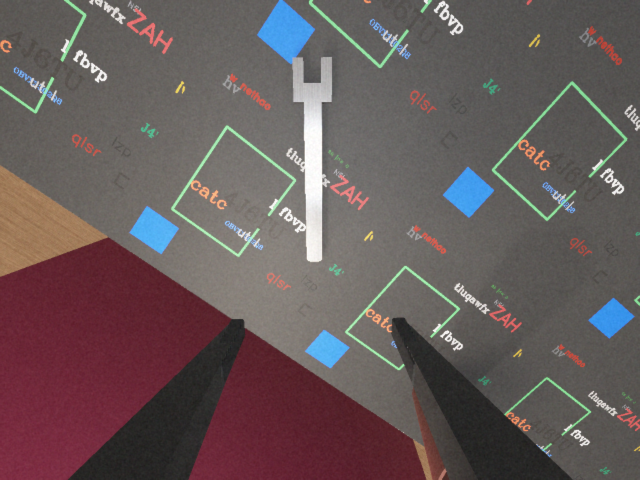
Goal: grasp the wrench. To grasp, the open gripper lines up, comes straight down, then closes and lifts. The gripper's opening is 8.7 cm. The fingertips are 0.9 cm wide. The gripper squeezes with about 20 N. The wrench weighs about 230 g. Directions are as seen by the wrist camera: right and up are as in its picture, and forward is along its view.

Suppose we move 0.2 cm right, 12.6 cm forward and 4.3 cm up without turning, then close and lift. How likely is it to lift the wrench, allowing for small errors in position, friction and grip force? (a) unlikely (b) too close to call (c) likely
b
